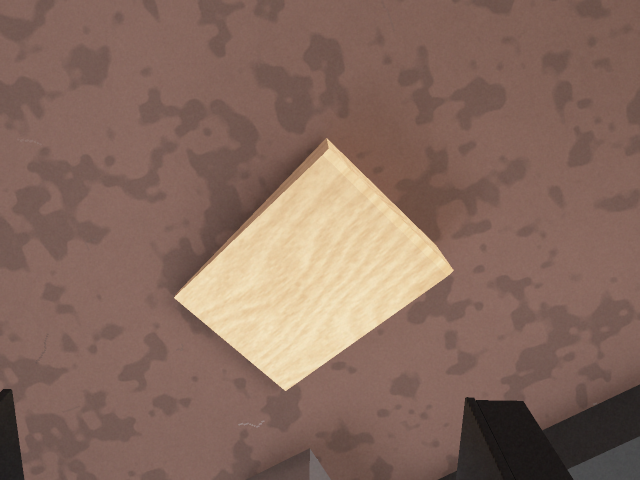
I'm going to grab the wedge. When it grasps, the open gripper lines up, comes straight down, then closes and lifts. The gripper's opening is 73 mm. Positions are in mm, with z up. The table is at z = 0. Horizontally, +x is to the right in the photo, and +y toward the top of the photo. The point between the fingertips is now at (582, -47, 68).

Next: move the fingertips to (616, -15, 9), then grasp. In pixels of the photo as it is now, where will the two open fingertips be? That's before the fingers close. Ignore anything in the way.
(252, 188) and (544, 196)

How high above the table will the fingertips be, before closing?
9 mm

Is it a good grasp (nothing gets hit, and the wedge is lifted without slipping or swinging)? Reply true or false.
false
